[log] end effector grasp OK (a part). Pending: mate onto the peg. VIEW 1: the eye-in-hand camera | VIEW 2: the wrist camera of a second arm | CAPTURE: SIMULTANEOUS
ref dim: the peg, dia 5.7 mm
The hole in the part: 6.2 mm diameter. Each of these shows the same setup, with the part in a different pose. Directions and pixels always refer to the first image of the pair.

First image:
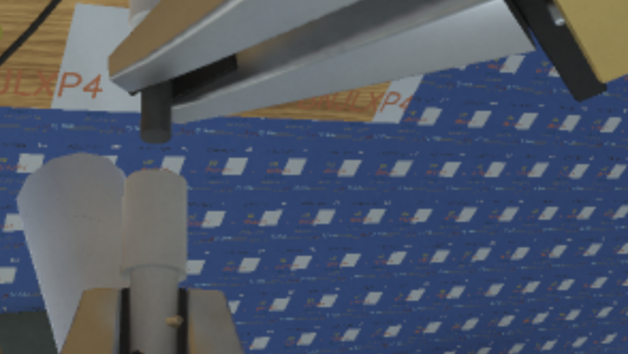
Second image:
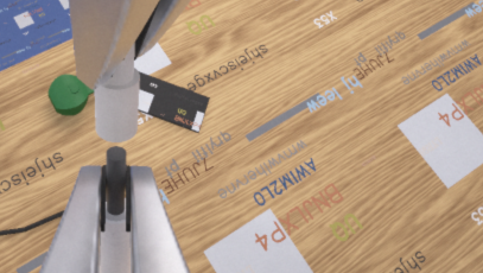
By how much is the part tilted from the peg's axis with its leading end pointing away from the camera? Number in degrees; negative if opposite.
0

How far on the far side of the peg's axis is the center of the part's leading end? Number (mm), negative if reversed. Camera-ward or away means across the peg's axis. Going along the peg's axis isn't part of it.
0.0
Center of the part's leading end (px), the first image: x=155, y=182

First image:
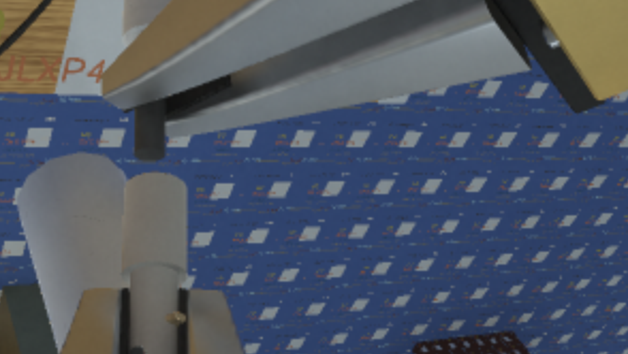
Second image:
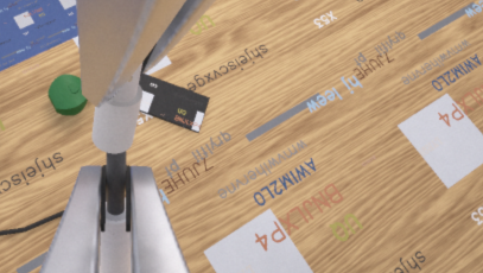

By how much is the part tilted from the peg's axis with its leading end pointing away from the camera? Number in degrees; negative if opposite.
+8

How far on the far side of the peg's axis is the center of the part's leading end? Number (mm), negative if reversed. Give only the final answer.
+0.4
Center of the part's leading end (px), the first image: x=155, y=187

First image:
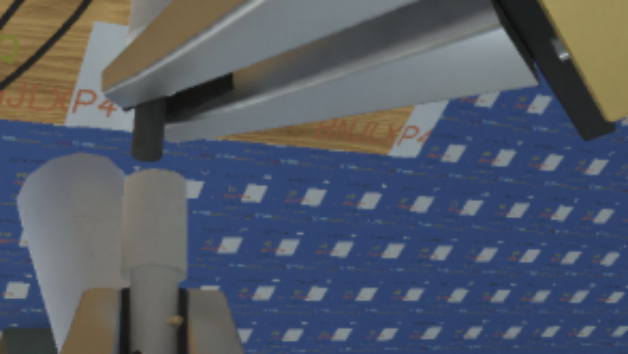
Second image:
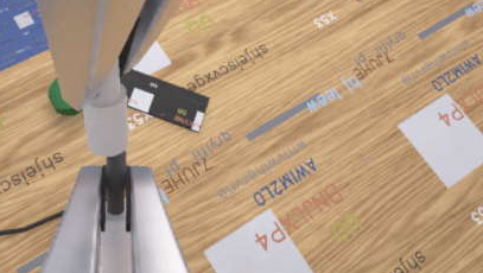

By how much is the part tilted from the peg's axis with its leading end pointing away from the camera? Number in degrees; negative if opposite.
-1

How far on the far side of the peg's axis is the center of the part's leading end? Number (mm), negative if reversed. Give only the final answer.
+1.3
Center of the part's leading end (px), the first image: x=155, y=182

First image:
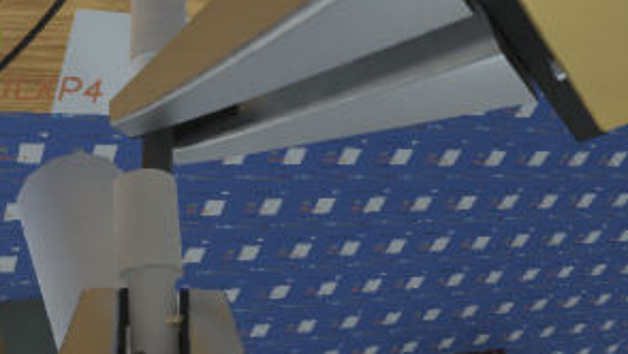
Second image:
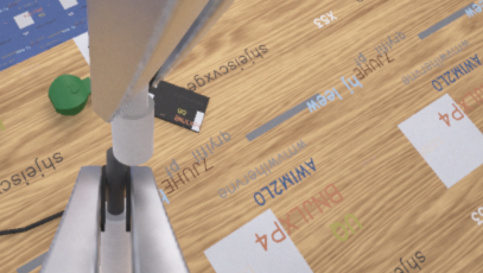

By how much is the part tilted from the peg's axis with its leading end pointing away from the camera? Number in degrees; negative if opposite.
0

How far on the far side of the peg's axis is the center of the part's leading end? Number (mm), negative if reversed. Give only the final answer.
-4.1
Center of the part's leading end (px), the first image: x=144, y=181

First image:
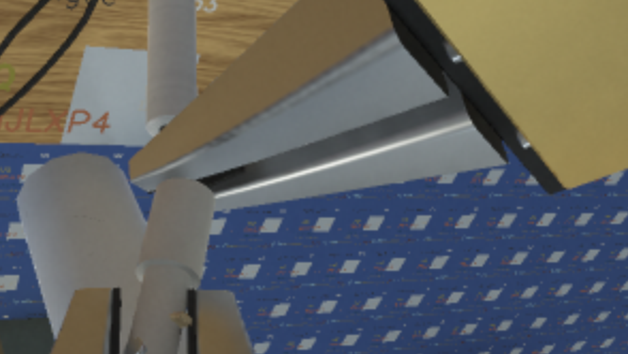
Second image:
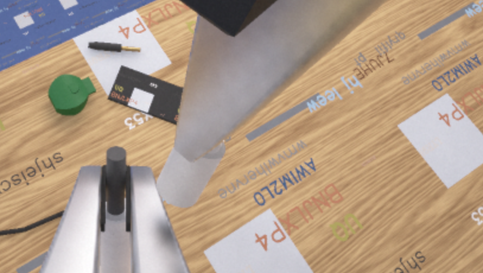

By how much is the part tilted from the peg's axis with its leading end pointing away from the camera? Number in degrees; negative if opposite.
+12

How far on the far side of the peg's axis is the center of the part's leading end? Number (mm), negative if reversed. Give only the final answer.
-21.1
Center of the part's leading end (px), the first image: x=185, y=196

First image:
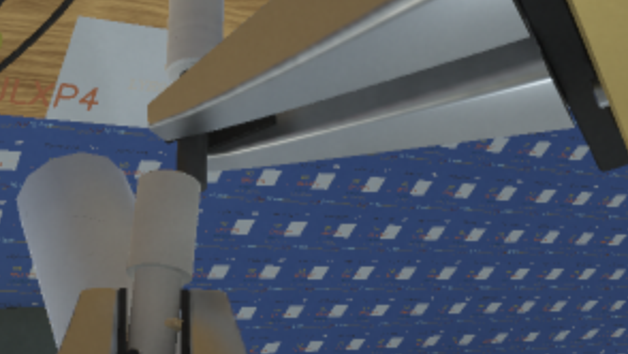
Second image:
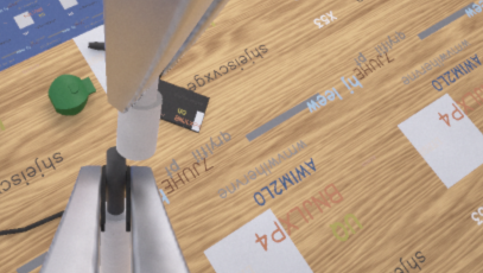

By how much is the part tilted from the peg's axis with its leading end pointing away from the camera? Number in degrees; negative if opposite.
0

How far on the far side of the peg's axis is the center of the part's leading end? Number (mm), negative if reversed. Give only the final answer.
-4.0
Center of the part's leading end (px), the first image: x=169, y=183
